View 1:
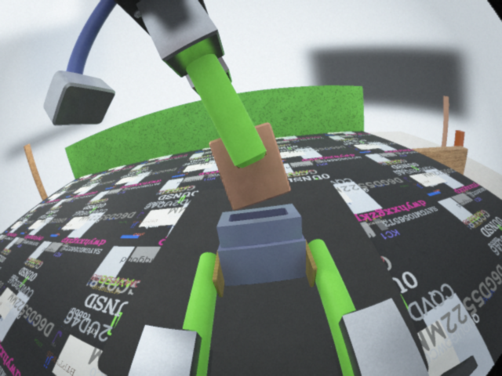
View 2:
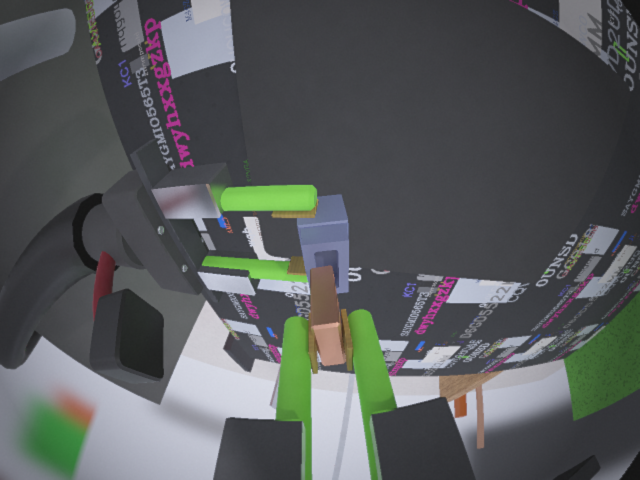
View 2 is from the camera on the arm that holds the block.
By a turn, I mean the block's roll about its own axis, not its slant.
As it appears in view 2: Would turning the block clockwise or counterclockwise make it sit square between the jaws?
clockwise

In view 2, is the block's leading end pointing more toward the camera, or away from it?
away

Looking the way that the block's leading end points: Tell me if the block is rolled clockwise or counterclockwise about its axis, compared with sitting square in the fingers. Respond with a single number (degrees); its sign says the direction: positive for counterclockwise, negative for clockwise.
4

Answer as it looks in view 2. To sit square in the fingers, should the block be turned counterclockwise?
no

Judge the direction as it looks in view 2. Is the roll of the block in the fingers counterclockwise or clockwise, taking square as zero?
counterclockwise
